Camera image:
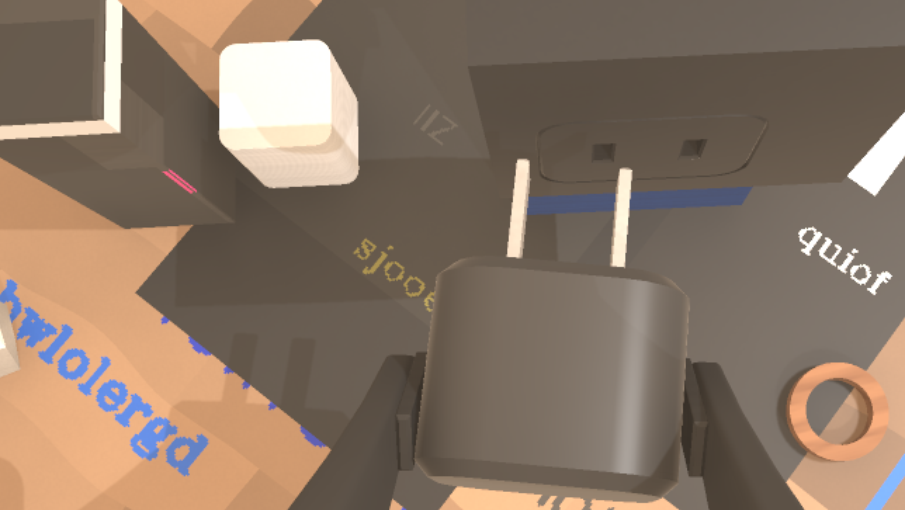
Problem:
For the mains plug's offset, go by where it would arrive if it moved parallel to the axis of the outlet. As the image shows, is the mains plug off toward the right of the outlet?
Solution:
No
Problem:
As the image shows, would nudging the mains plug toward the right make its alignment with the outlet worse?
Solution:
No
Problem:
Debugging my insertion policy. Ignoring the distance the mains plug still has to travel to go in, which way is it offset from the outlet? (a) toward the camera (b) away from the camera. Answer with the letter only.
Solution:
a
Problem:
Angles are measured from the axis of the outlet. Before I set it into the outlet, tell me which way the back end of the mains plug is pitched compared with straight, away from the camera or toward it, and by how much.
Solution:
Toward the camera by 4°
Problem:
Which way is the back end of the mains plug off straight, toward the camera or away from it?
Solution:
Toward the camera, by 4°.
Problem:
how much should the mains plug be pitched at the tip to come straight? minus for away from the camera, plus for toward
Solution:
+4°
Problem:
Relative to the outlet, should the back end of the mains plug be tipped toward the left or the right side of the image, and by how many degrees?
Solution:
Toward the right side, 8 degrees
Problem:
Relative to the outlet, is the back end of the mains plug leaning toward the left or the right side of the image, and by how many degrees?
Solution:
Toward the left side, 8 degrees
